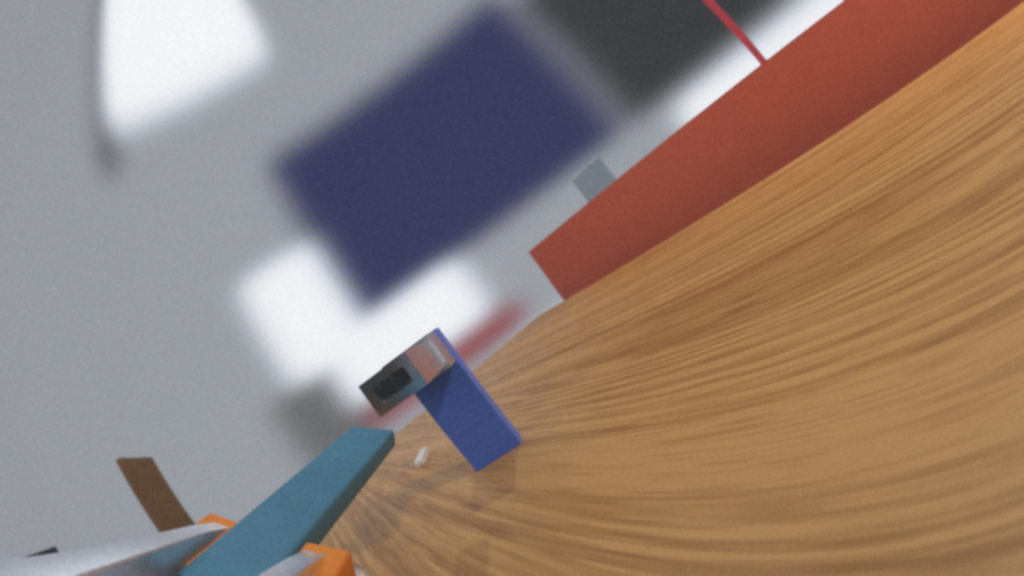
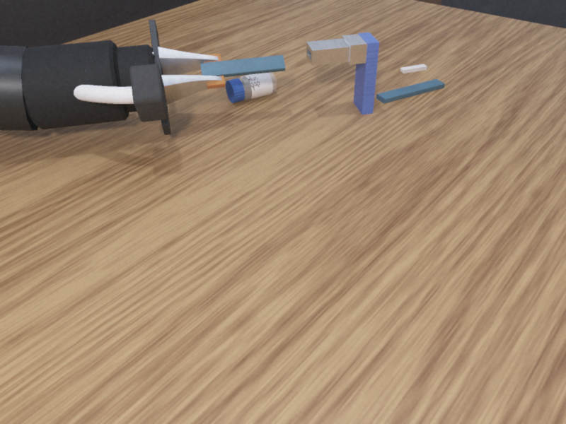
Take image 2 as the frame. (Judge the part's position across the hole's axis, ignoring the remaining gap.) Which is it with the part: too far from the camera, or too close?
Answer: Too far from the camera, 10 mm.
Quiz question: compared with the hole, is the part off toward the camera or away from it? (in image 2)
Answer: Away from it
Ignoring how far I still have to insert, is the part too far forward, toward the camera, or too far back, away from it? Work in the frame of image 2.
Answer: It's too far back.
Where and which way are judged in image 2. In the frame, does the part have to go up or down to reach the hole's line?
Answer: It has to go up in the frame.
